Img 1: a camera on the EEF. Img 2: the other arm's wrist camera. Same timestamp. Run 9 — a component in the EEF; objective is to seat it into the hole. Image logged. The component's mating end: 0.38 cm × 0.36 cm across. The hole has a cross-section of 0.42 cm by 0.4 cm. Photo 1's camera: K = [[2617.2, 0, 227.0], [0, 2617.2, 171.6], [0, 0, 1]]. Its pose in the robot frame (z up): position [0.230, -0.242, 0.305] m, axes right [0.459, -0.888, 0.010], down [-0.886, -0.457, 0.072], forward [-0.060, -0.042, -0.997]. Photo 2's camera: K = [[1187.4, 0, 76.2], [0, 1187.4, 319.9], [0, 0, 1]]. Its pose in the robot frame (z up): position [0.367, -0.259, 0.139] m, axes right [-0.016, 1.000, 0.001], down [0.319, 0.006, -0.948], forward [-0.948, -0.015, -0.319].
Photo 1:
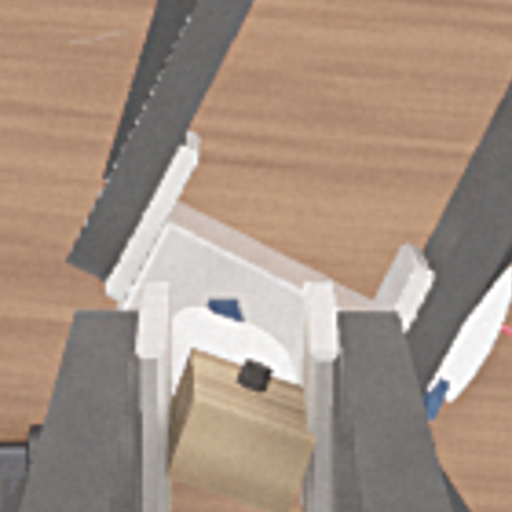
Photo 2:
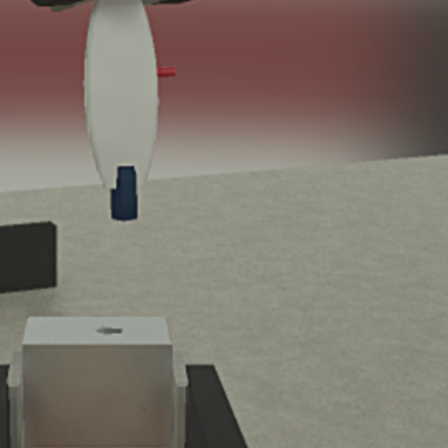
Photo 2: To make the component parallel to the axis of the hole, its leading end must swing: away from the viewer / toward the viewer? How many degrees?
away, 0.1°
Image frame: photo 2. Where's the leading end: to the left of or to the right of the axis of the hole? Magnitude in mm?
right, 2.1 mm
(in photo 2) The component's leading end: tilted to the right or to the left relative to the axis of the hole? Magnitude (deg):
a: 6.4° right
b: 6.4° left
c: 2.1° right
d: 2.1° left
c
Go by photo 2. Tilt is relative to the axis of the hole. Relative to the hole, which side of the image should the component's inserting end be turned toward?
Left
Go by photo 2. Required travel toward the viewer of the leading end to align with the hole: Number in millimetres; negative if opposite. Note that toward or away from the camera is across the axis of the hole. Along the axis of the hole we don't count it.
-3.5
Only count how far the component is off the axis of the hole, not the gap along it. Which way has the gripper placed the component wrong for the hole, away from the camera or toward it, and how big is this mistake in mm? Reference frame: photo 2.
Toward the camera, 3.5 mm.
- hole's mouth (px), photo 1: (226, 330)
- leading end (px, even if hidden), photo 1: (222, 317)
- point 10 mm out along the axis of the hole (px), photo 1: (226, 352)
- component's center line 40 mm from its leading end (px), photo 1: (238, 437)
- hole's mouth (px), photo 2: (109, 329)
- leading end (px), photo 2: (125, 218)
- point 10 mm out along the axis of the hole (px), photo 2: (109, 262)
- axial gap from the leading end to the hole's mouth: 17.0 mm
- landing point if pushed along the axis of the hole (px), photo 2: (124, 336)
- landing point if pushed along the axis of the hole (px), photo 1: (223, 283)
